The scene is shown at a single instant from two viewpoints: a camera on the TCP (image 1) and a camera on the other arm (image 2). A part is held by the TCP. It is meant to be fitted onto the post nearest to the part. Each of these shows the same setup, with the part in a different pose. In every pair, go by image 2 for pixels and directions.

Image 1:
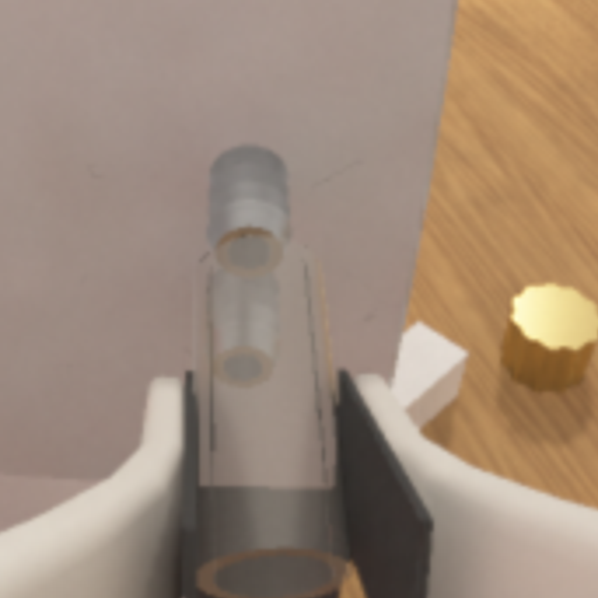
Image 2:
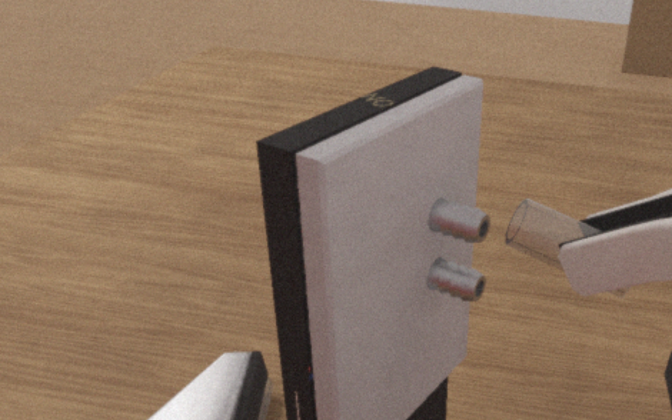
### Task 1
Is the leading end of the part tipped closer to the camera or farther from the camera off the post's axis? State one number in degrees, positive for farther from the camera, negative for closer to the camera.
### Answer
-7
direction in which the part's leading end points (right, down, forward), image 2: [-0.87, -0.42, 0.26]

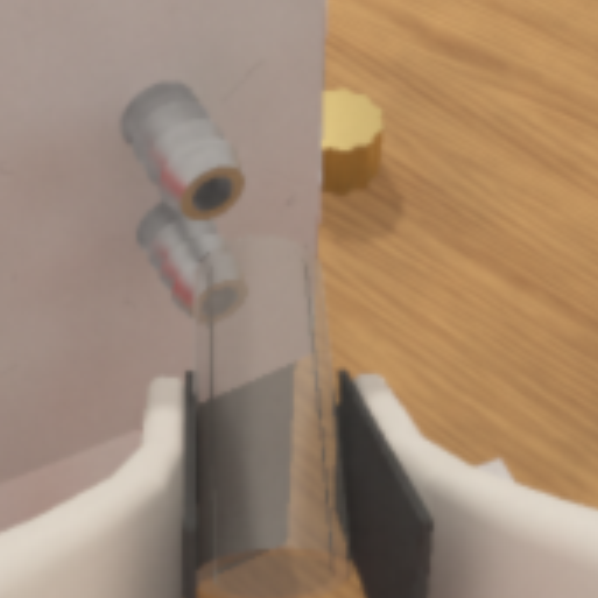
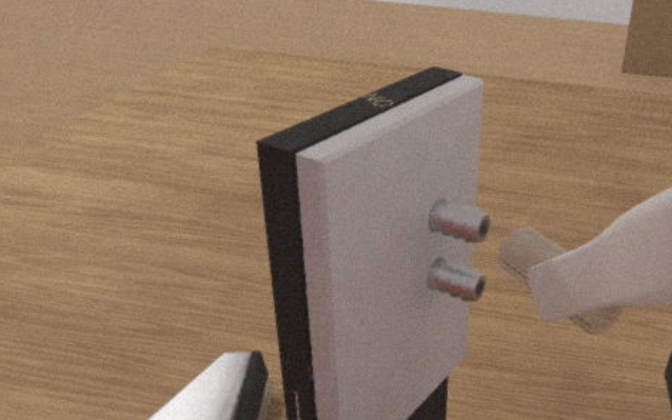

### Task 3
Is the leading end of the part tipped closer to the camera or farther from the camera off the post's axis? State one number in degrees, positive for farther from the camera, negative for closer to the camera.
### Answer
21
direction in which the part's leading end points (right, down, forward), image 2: [-0.58, -0.47, 0.66]
